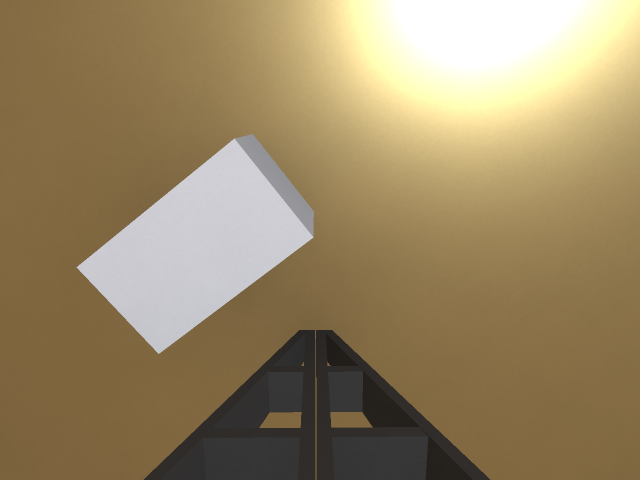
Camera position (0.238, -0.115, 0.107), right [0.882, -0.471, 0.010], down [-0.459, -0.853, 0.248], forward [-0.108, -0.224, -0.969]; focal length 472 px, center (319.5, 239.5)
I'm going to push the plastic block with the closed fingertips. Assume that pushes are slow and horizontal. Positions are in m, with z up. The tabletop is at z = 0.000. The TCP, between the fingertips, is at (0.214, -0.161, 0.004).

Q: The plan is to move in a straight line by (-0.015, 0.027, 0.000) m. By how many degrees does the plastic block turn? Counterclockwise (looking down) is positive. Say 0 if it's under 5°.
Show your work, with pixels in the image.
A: The push goes from (315, 342) to (200, 275).
In the image, it goes mostly left.
The center of mass is at (209, 236). Projected to the push's height, it's at (217, 227).
The push's line passes below the center of mass.
Pushing left, below the center of mass, turns it clockwise.
Answer: -32
